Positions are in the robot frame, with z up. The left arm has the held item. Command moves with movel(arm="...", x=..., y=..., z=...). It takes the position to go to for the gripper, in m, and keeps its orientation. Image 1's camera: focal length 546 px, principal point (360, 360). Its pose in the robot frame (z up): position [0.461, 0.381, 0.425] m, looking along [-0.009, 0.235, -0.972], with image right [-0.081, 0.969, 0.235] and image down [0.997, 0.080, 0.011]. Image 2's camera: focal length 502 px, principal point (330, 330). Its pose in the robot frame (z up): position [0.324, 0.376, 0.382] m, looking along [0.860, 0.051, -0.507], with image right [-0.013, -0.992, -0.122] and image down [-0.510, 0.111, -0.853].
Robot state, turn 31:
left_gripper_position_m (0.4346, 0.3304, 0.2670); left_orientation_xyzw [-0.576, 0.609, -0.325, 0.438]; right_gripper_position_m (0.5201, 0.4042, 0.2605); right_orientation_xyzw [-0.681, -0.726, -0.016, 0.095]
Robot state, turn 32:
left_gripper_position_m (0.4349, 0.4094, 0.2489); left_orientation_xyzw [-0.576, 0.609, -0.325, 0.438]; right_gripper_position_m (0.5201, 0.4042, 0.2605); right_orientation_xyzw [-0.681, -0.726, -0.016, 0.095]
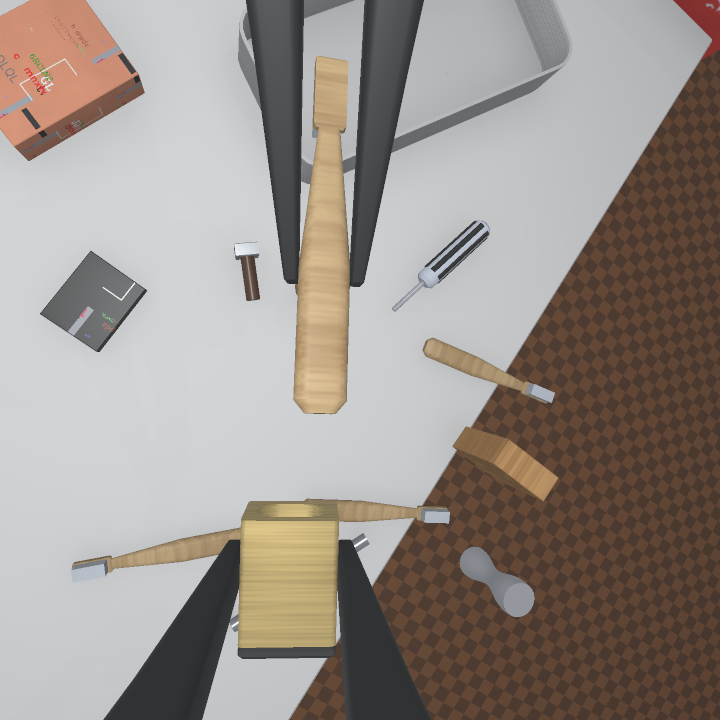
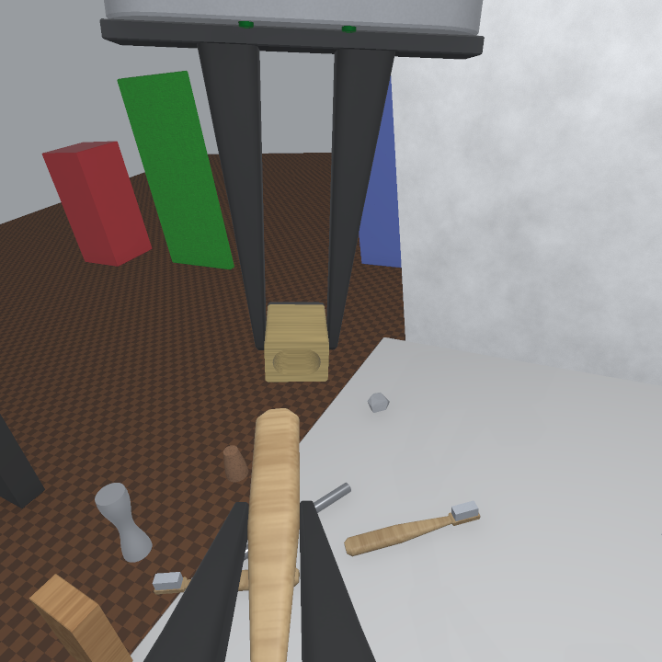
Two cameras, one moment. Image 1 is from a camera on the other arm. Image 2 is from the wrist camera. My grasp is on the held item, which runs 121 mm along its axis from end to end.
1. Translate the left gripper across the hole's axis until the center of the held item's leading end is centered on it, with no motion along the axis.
movel(arm="left", x=0.4354, y=0.4011, z=0.2525)

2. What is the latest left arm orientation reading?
[-0.576, 0.609, -0.325, 0.438]

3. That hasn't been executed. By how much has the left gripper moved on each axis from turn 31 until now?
(0.0003, 0.0790, -0.0181)
